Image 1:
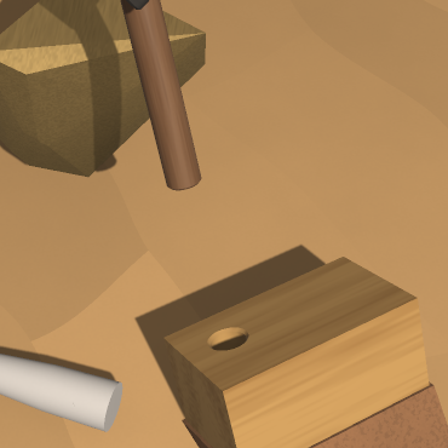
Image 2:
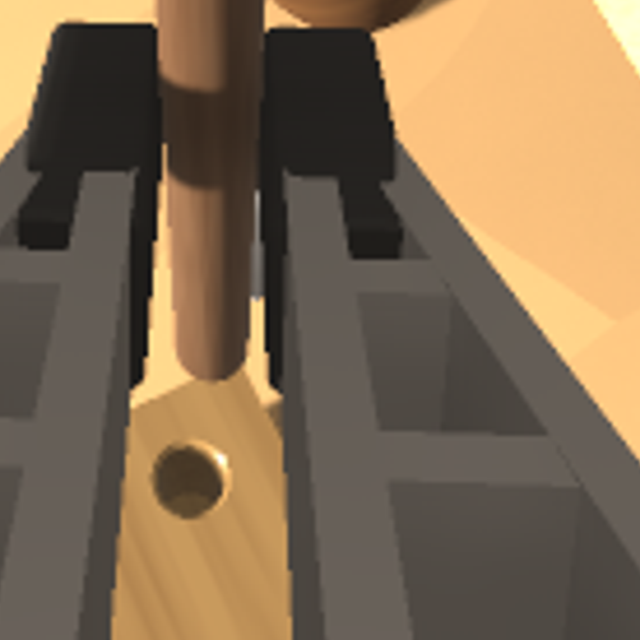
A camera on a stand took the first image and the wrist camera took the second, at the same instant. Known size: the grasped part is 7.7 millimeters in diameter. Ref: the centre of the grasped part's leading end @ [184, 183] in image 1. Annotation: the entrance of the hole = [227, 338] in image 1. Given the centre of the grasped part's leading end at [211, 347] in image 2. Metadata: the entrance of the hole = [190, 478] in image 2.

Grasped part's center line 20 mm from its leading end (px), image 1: [163, 96]
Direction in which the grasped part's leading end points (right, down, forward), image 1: [0.21, 0.85, 0.48]
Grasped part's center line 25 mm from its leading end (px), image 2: [211, 242]
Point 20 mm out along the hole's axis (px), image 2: [190, 423]
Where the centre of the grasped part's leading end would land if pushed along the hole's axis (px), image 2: [208, 466]
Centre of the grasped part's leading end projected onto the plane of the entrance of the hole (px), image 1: [221, 335]
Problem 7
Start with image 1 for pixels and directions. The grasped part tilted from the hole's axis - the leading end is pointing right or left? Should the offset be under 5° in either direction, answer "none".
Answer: none
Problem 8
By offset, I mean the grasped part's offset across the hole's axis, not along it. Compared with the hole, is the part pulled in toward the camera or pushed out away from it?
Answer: Pushed out
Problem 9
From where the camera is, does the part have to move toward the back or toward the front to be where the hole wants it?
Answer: front
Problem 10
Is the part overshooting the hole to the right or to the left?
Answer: left
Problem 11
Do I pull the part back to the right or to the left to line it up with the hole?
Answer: right
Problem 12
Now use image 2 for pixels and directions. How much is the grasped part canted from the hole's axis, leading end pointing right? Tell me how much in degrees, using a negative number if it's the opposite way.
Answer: 1
